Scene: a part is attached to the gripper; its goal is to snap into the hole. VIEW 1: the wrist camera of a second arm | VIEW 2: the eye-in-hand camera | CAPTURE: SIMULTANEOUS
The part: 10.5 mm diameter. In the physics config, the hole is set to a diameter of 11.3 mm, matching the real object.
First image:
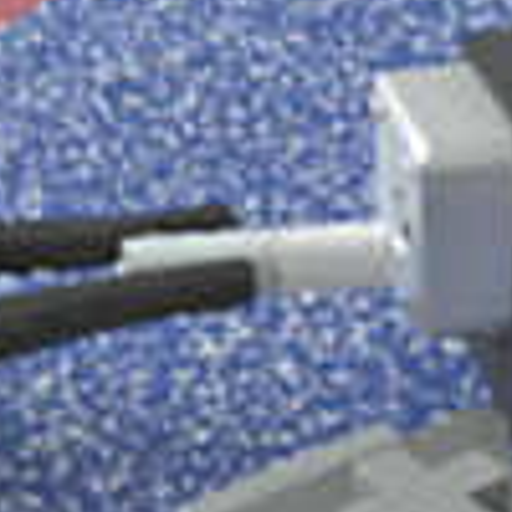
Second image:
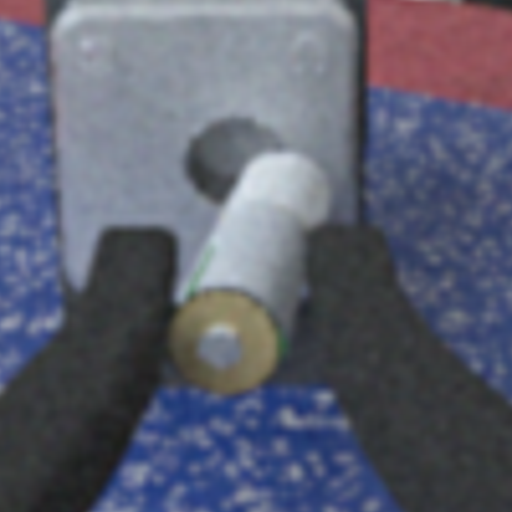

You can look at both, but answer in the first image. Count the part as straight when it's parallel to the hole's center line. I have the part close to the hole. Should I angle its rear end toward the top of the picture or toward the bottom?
Bottom
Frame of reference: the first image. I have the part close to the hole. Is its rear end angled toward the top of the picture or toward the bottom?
Top
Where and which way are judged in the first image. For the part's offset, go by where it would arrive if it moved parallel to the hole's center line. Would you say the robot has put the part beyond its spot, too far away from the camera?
No
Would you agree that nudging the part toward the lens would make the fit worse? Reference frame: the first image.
Yes
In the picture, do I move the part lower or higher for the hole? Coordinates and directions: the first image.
Move it higher in the picture.
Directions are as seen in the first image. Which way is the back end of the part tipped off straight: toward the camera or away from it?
The back end is tipped away from the camera.
